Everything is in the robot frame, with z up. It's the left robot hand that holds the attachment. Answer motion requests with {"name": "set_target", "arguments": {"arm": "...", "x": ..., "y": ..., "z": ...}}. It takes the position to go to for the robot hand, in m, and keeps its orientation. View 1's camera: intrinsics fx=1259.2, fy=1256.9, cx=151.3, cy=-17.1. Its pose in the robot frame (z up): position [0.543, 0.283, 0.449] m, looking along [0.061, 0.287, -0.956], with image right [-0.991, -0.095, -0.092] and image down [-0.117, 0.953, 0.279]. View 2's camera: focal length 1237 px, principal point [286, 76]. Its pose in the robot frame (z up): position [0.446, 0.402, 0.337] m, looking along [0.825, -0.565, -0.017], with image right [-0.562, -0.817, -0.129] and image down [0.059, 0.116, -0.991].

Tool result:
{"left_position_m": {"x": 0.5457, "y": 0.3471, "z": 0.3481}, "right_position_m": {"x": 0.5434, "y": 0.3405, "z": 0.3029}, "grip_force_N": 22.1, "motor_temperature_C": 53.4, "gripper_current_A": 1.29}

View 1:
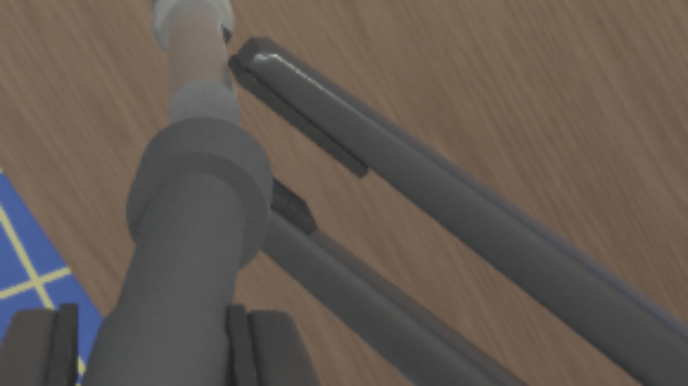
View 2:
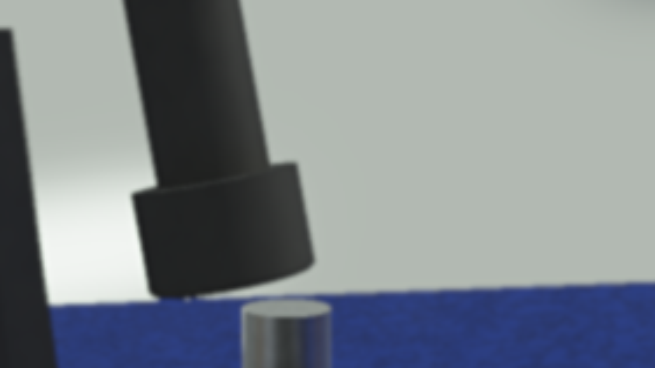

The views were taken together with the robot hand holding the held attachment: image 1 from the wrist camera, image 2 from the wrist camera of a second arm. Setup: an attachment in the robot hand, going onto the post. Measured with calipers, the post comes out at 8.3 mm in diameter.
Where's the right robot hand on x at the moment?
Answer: 0.5434 m

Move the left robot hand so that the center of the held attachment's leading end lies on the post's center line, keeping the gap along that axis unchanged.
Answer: {"name": "set_target", "arguments": {"arm": "left", "x": 0.5465, "y": 0.3407, "z": 0.3475}}
